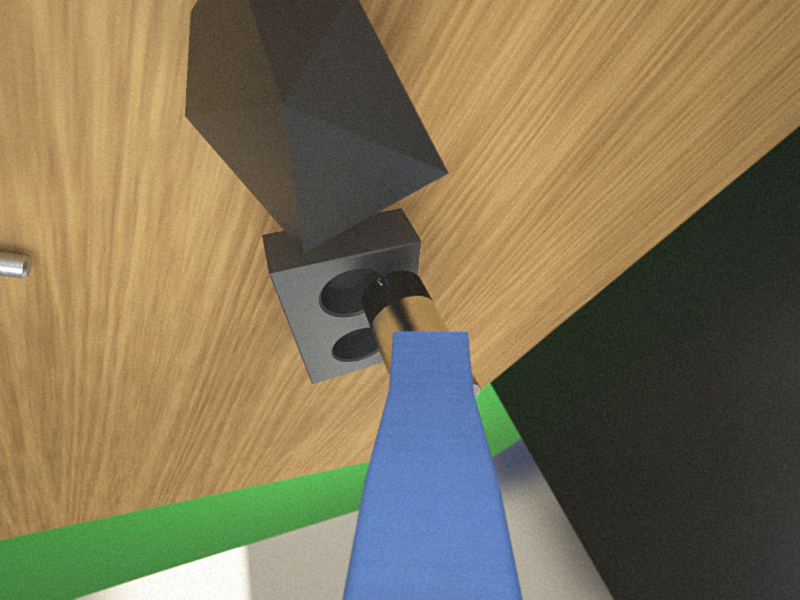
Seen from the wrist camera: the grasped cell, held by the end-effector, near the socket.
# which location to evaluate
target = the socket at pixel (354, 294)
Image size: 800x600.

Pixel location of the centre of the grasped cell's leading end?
(392, 293)
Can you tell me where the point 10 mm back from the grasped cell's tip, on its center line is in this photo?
(400, 312)
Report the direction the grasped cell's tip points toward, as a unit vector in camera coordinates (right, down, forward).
[-0.36, -0.74, 0.57]
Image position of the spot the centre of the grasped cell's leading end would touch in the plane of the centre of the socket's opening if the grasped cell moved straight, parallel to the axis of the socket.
(386, 282)
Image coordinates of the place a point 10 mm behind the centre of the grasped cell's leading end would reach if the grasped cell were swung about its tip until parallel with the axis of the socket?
(400, 312)
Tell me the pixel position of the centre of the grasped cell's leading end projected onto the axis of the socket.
(358, 306)
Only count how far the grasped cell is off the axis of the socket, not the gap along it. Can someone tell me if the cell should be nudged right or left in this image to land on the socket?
It should be nudged left.
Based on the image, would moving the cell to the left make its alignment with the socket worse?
No
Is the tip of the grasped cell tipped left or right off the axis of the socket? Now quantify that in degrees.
0°
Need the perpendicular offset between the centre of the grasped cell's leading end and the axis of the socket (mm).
14.4
